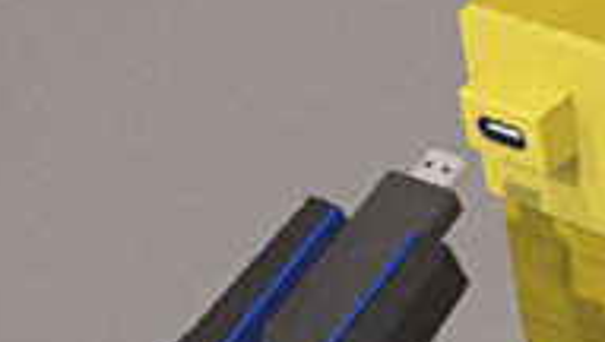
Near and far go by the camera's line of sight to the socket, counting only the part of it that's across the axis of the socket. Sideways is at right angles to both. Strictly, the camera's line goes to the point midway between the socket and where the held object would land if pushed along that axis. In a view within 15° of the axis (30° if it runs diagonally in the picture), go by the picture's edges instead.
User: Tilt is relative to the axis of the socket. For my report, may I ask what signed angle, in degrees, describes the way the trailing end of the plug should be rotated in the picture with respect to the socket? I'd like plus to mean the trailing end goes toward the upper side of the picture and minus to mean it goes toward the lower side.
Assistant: +14°
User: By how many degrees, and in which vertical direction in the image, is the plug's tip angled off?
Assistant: 14° up
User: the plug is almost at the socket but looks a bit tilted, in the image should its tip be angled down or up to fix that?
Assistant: its tip should be angled down.
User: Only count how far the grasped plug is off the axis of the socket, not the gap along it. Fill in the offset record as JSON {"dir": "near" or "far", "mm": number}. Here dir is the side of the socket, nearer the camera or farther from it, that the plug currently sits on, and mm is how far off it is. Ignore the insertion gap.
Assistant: {"dir": "far", "mm": 2}
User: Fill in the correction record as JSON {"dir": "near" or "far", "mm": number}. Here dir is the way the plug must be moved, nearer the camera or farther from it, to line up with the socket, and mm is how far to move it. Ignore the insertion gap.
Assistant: {"dir": "near", "mm": 2}
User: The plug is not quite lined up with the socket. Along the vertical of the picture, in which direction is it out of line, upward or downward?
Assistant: Upward
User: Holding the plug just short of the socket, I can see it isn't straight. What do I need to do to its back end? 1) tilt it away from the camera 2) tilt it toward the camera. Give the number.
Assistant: 2
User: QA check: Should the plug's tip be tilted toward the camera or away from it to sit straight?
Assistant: The tip should be tilted 10° away from the camera.
